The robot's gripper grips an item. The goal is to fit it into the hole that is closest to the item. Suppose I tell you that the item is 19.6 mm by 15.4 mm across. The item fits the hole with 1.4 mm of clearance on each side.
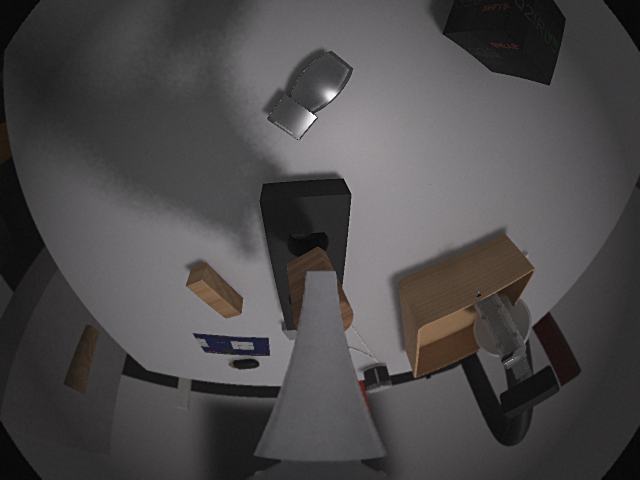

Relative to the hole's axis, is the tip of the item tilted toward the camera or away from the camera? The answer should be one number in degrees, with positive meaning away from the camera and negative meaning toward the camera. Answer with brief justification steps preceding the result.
If it were straight, the item would be seen about 46° from end-on
It's seen about 31° from end-on
Its rear end leans 46 - 31 = 15° toward the camera, so its tip points away from the camera
Final answer: 15
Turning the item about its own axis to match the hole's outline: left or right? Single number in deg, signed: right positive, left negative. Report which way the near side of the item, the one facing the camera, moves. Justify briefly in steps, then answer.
Across its tip, its midline runs from (290, 273) to (325, 254)
Matched to the hole, that would run from (287, 266) to (327, 261)
So it's rolled about 25° left
Final answer: 25
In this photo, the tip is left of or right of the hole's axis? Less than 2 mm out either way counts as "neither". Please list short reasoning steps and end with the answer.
Tip at (307, 263), hole at (307, 244)
Gap along the axis ≈ 20.1 mm
Pushed straight in, it lands at (304, 236)
Its miss has a component of 2.3 px left
Scale that way ≈ 1.87 px/mm
Offset = 2.3 / 1.87 = 1.2 mm
Final answer: neither
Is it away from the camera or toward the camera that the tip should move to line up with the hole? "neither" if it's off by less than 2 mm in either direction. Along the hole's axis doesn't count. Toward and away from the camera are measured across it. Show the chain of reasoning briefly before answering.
Tip at (307, 263), hole at (307, 244)
Gap along the axis ≈ 20.1 mm
Pushed straight in, it lands at (304, 236)
Its miss has a component of 8.0 px toward the camera
Scale that way ≈ 1.43 px/mm
Offset = 8.0 / 1.43 = 5.6 mm
Final answer: away
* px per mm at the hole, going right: 1.8
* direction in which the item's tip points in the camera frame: [-0.19, -0.40, 0.90]
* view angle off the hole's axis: 41°
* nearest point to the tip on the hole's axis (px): (311, 271)
